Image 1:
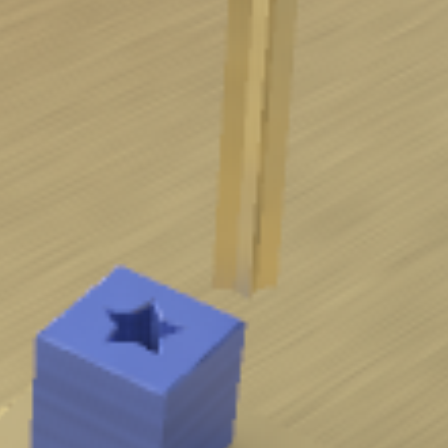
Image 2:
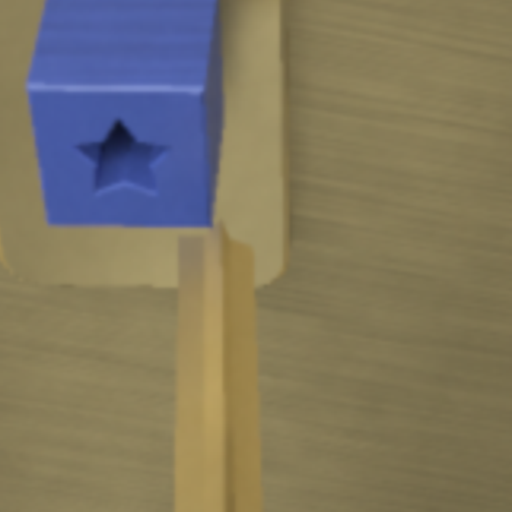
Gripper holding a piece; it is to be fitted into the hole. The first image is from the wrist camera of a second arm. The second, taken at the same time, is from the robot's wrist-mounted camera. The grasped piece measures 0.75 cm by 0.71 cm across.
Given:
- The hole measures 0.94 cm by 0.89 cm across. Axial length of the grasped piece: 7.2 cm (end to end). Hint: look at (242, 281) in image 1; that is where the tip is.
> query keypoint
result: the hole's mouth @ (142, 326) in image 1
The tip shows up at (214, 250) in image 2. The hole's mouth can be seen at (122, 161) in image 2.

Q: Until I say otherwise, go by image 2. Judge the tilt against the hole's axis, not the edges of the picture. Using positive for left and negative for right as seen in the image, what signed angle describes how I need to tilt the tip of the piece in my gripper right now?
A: -3.7°

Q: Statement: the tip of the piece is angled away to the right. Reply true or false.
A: false

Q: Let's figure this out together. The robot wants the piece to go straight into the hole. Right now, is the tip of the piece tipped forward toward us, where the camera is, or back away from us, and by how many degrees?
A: Back away from us, 5.7 degrees.

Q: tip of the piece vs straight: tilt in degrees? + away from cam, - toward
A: +5.7°

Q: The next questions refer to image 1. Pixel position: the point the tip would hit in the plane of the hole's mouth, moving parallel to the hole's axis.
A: (239, 313)

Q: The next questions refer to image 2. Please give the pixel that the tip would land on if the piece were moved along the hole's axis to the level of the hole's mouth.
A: (217, 221)

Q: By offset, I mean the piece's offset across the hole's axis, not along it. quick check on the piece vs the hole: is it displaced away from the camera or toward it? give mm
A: away from the camera, 6 mm

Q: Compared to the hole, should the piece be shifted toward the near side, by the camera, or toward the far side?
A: Toward the near side, 6 mm.

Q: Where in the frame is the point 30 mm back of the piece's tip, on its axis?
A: (215, 456)

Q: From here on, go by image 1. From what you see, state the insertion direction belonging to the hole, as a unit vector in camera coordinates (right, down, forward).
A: [-0.06, 0.85, 0.53]

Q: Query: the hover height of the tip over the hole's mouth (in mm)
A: 4 mm

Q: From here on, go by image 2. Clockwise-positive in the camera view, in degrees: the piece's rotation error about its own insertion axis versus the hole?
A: 12.4°

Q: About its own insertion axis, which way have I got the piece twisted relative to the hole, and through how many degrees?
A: Clockwise, through 12.4 degrees.

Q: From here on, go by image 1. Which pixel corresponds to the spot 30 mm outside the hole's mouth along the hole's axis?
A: (160, 103)

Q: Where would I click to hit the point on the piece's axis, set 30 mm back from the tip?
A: (257, 41)

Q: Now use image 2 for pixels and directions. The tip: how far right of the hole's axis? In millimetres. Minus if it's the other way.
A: 10

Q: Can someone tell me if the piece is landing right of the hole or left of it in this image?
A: It's landing right of it.

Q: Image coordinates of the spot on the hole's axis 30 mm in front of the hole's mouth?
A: (86, 380)

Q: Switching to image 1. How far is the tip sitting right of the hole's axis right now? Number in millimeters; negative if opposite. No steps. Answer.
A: 11

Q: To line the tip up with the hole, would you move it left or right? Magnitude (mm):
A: left, 11 mm

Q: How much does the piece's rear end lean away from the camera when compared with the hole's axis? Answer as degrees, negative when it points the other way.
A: 6.5

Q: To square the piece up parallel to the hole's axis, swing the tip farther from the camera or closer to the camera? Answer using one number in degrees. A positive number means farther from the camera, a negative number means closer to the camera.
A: 6.5
